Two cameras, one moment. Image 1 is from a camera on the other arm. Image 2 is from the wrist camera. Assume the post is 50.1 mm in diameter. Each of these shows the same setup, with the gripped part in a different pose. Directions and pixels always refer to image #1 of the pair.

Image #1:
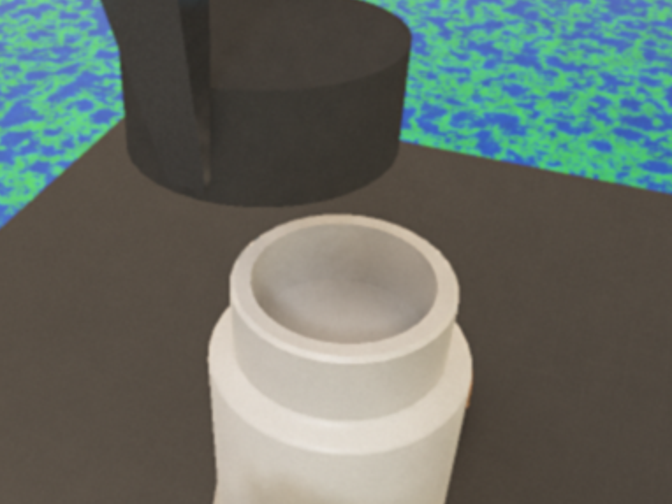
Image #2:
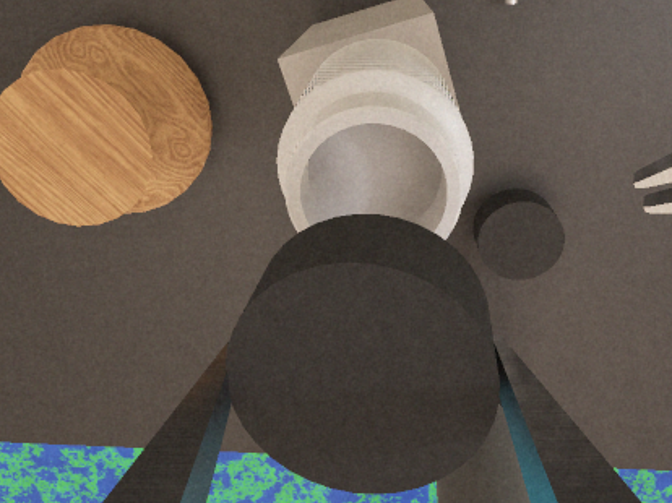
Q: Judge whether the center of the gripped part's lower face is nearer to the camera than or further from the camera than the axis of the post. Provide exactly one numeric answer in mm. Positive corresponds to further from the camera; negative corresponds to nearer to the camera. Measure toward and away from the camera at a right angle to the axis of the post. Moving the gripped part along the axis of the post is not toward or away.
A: 6.2
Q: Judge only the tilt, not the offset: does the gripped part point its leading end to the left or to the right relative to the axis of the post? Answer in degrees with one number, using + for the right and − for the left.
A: -1
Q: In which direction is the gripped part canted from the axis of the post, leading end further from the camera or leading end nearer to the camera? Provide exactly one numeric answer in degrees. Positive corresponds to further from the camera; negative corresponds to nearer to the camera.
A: -4
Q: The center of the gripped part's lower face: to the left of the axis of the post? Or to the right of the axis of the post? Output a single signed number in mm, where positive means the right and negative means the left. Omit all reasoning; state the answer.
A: -17.9

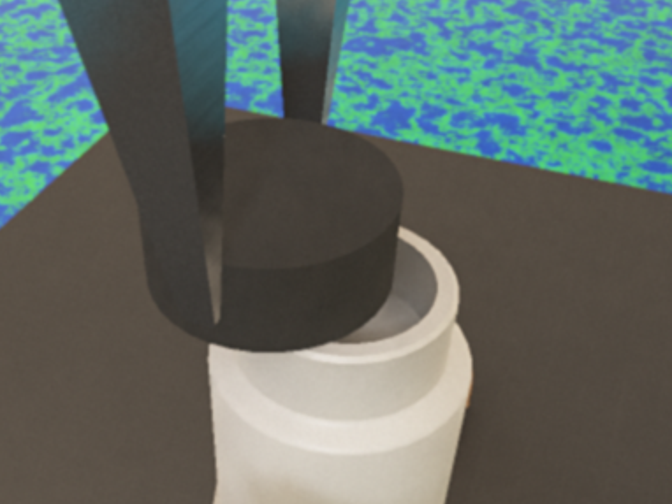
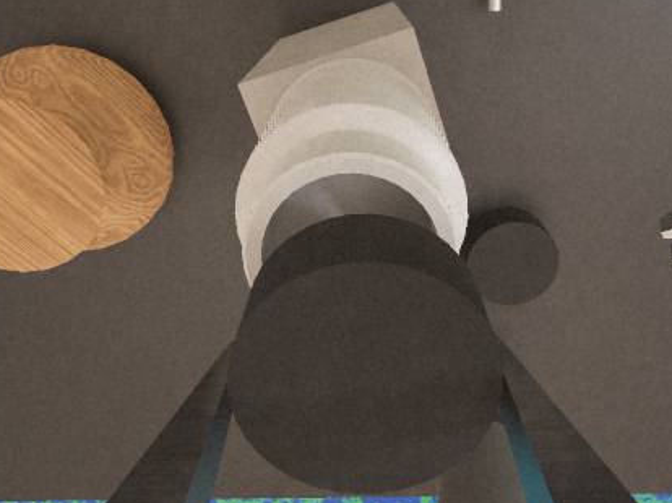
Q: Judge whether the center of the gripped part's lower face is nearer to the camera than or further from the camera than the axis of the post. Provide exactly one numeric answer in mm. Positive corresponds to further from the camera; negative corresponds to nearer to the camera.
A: 2.8
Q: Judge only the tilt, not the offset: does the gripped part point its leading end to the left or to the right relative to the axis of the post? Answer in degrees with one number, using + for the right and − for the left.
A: 0
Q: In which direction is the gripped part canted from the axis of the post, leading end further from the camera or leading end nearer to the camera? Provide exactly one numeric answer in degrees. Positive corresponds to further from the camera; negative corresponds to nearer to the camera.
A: 0
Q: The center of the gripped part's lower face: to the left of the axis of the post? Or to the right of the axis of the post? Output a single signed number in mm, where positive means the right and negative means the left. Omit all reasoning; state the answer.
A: -16.5

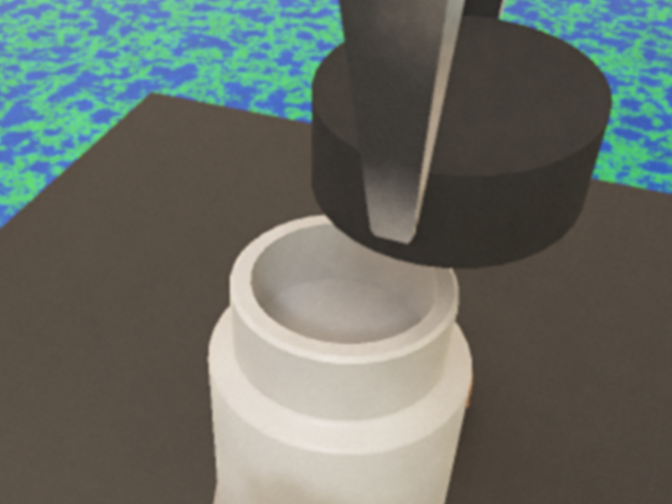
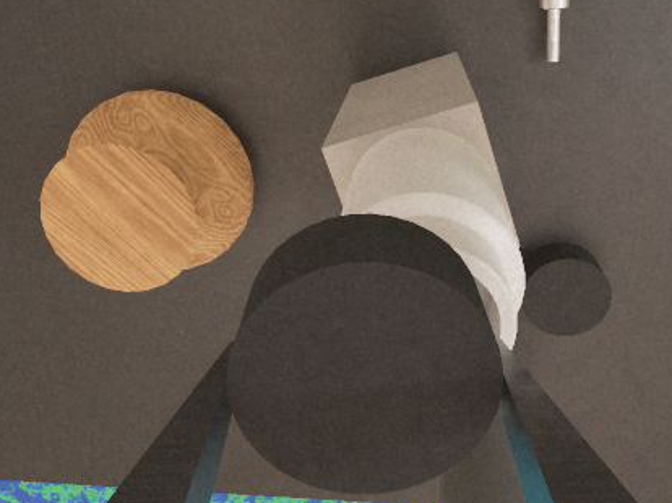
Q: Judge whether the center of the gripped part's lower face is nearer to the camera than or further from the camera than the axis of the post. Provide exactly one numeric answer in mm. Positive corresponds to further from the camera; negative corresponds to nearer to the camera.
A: 11.1
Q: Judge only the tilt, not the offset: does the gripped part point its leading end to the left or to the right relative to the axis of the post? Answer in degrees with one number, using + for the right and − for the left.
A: 1
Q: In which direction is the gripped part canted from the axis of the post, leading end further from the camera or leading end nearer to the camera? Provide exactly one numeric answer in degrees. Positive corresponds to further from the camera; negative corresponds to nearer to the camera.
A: 5
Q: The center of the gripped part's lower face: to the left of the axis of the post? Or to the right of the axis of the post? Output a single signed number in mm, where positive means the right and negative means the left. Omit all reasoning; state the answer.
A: 18.8

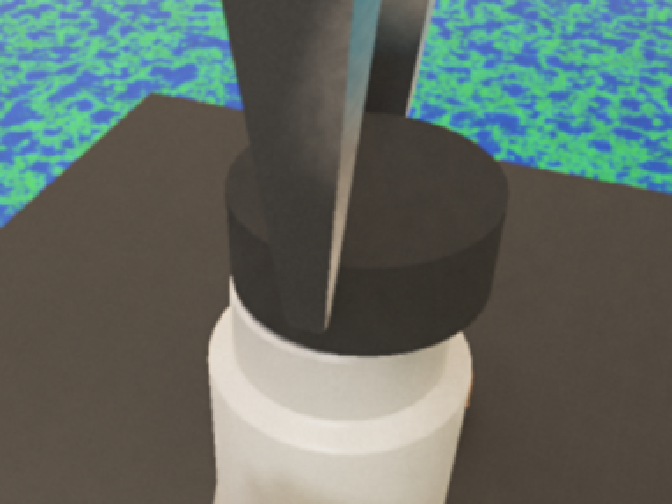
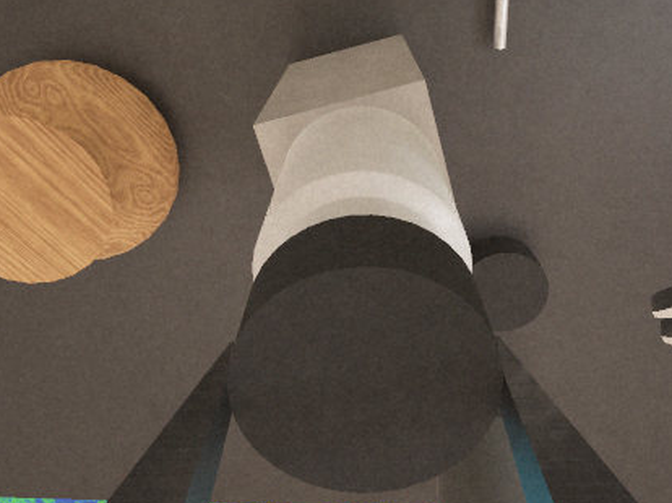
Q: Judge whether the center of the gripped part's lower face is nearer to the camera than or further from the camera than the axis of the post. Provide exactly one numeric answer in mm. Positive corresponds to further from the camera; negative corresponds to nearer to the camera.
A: -1.0
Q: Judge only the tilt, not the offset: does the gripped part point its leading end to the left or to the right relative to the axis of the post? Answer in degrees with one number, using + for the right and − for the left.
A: 1
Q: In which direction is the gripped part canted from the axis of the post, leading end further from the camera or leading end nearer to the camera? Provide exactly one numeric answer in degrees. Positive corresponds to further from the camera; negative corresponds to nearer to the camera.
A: 0
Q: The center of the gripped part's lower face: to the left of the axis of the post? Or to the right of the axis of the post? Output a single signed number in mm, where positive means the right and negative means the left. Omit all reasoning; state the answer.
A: 3.2

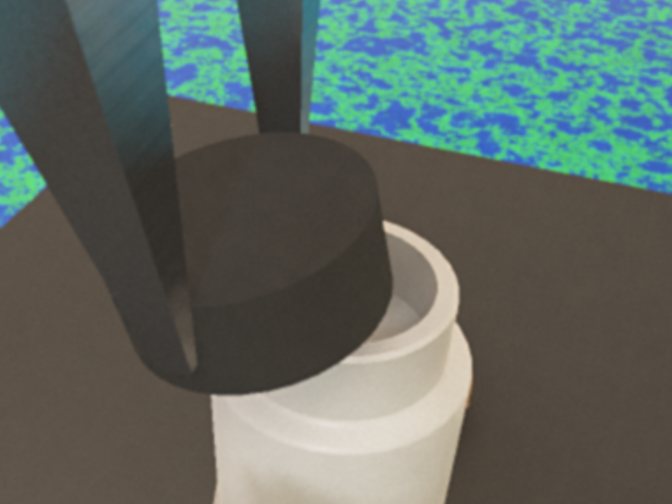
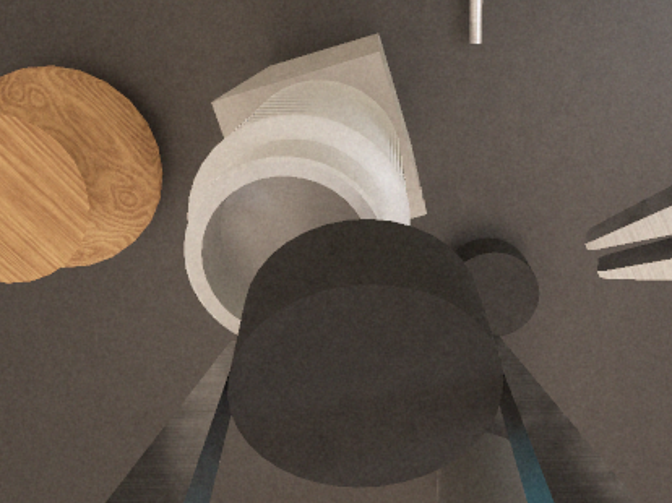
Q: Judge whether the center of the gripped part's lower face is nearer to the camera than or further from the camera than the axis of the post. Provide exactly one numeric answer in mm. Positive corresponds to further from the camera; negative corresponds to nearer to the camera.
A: -13.3
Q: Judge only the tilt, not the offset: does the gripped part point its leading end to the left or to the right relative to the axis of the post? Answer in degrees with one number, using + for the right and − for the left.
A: 12
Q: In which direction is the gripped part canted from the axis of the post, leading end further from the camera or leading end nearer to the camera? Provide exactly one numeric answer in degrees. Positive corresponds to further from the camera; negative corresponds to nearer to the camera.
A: -1
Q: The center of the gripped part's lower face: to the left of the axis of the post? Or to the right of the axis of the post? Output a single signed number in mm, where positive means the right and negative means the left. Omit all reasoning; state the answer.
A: -17.9
